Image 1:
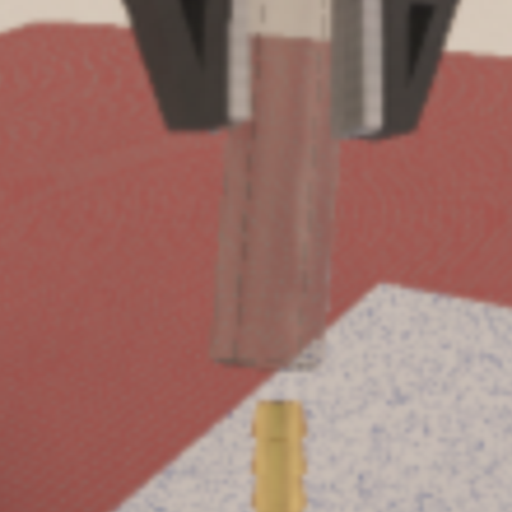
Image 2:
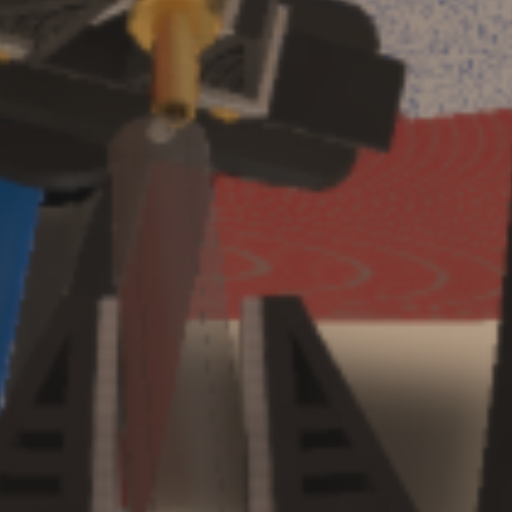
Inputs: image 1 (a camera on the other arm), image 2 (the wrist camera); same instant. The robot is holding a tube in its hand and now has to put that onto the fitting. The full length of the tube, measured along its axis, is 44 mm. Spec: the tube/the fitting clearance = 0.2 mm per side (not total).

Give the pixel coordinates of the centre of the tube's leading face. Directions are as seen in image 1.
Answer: [266, 364]
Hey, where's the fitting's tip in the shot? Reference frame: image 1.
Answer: [279, 402]
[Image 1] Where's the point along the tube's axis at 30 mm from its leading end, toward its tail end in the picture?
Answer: [289, 52]
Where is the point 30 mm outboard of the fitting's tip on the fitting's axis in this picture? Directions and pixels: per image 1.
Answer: [279, 92]
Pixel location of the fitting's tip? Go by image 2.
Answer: [174, 113]
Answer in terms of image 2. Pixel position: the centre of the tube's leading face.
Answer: [159, 145]
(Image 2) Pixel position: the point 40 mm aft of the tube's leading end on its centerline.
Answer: [186, 487]
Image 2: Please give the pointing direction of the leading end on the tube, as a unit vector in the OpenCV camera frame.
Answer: [-0.08, -0.66, 0.75]
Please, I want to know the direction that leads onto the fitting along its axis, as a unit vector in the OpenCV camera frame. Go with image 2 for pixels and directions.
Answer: [-0.01, -0.64, 0.77]
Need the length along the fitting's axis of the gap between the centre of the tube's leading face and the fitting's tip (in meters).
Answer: 0.0038 m
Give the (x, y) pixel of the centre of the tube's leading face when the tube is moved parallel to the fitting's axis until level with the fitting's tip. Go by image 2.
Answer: [159, 120]
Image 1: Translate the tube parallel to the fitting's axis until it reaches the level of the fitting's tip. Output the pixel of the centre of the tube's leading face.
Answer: [266, 404]
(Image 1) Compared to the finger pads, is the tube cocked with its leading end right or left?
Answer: Left
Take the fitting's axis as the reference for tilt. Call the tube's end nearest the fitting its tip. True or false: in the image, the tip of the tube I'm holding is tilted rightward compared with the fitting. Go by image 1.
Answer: False
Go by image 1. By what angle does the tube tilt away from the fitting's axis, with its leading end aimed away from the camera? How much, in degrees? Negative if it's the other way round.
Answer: 0
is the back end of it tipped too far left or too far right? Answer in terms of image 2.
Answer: right
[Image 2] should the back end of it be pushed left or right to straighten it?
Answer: left
